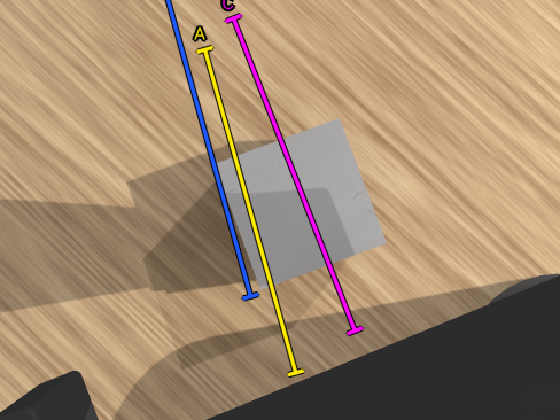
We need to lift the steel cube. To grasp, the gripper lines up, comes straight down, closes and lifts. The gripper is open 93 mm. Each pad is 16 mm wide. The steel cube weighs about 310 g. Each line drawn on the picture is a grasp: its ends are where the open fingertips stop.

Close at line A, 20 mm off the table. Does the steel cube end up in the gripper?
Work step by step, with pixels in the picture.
Open fingertips: [204, 49] and [295, 372]
Way in: clear.
The fingers overlap it by 14 mm from their tips.
Width at the pads: 33 mm
Once gripped, the pads press on it head-on.
Weight: about 310 g
Center of mass: [295, 206], 13 mm horizontally from the middle of where it's gripped
The pads can hold that.
Answer: Yes
